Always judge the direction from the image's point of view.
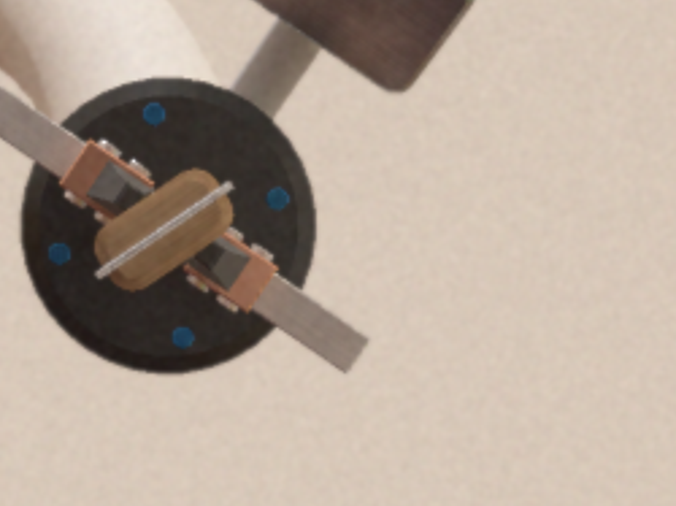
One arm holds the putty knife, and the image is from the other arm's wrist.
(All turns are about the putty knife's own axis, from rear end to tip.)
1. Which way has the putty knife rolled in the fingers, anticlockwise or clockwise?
clockwise
